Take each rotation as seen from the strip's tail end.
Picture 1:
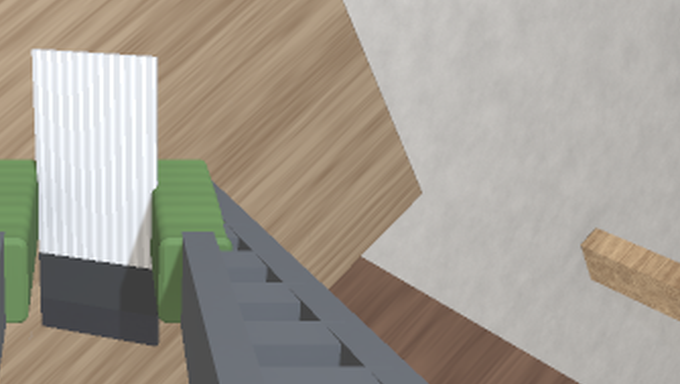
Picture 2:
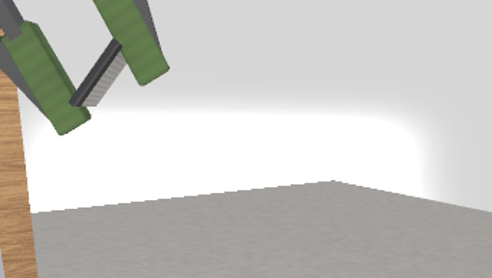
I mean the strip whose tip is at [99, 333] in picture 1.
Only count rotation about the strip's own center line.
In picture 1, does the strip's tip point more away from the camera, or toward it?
away
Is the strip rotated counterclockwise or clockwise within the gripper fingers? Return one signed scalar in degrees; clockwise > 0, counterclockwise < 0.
21
